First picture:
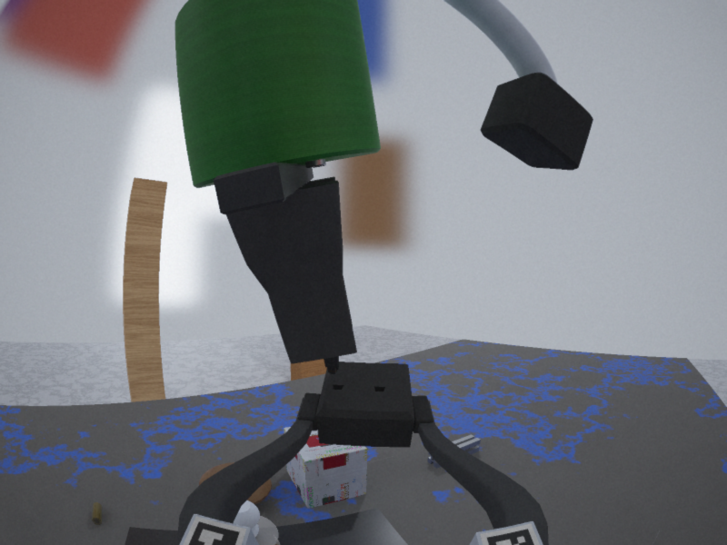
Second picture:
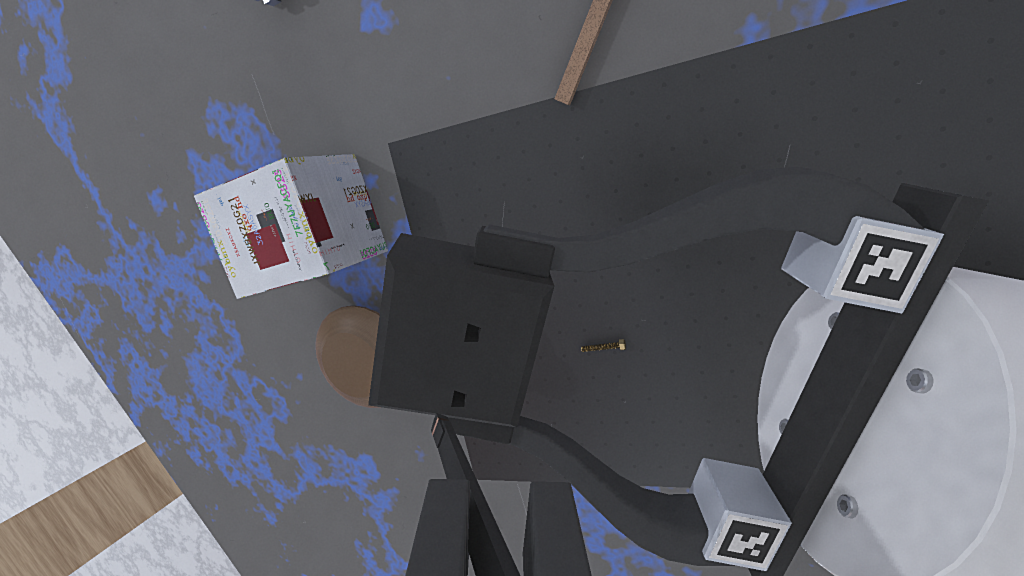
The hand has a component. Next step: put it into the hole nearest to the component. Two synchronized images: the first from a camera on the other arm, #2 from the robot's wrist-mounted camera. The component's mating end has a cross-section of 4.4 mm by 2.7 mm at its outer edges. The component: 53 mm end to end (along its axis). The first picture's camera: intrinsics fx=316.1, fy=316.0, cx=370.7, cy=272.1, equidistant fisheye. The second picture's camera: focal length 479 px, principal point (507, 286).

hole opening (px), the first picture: (337, 387)
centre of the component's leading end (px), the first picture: (332, 373)
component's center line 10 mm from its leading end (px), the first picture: (331, 359)
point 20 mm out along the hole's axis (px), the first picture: (336, 348)
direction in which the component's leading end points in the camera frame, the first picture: [-0.03, 0.77, 0.63]
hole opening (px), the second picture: (459, 399)
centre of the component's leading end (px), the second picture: (437, 416)
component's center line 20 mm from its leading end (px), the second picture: (461, 482)
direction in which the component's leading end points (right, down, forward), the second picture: [-0.36, -0.40, 0.85]
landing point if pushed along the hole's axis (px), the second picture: (439, 405)
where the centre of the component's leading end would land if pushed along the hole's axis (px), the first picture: (333, 380)

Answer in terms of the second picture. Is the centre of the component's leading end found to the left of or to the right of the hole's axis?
left

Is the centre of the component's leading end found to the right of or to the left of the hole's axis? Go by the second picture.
left

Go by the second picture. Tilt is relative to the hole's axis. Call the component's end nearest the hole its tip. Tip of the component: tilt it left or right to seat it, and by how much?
Right by 19°

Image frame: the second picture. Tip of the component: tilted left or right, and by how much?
Left by 19°

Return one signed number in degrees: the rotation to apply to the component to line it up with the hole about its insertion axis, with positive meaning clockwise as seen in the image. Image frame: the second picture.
-8

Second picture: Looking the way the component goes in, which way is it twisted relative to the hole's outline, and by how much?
Clockwise, 8°

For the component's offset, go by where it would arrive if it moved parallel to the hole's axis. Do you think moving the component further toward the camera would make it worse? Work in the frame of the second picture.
No

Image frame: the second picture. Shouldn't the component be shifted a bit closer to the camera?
Yes

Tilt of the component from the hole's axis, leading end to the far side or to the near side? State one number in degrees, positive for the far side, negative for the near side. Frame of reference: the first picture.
19

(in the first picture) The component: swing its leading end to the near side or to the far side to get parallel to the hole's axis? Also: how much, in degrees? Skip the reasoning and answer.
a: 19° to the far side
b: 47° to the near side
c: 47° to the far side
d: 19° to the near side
d
